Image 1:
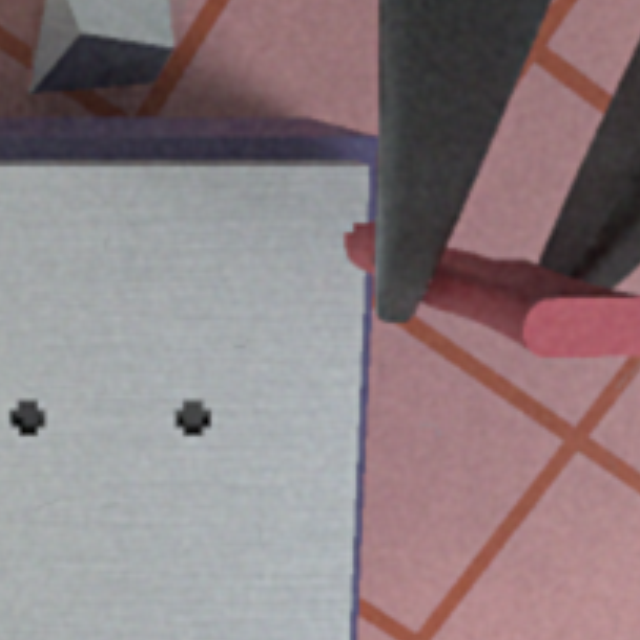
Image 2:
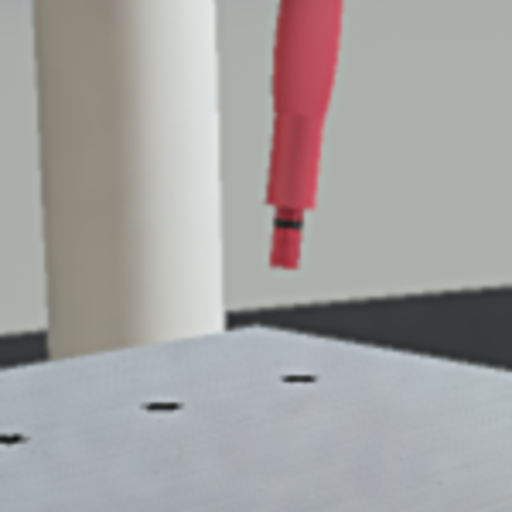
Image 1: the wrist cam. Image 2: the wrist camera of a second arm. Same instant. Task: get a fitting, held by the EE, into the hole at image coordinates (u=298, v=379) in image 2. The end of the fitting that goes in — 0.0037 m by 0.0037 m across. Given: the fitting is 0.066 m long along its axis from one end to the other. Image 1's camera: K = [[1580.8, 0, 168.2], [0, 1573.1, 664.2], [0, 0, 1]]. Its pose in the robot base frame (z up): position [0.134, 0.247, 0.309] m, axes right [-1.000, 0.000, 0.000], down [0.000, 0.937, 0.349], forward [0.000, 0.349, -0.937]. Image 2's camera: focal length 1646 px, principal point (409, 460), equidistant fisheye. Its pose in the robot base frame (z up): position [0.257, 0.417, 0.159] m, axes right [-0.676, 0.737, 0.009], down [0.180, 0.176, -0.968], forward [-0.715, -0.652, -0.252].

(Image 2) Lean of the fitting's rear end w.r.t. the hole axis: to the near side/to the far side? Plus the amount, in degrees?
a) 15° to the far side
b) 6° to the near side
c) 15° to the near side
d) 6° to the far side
d

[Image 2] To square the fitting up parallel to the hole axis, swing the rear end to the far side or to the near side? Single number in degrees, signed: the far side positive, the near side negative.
-6

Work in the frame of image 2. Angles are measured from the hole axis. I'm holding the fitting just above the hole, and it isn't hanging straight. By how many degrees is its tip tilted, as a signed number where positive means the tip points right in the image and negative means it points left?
-6°

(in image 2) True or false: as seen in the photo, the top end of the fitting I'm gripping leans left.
False

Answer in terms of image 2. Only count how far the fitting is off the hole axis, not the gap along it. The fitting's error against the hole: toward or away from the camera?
Away

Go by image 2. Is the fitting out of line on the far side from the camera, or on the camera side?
On the far side from the camera, 28 mm.

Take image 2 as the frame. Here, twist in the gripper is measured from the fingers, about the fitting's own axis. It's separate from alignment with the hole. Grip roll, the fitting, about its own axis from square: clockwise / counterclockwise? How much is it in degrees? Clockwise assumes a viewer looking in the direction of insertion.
0°

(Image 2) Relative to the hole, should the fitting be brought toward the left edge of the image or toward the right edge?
It should be brought toward the right edge.

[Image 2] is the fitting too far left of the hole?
yes

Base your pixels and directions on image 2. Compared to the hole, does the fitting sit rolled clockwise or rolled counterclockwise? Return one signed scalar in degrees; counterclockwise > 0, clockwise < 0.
0
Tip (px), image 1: (359, 239)
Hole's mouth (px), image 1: (193, 418)
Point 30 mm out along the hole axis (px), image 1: (197, 477)
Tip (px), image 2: (283, 268)
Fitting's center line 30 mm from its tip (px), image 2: (308, 36)
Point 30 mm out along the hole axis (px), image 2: (298, 111)
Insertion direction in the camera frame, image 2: [-0.01, 0.97, 0.25]
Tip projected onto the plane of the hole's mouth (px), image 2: (284, 334)
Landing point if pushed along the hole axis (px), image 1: (351, 232)

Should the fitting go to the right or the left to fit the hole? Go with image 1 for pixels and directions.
It should go to the left.

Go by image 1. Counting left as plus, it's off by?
-18 mm
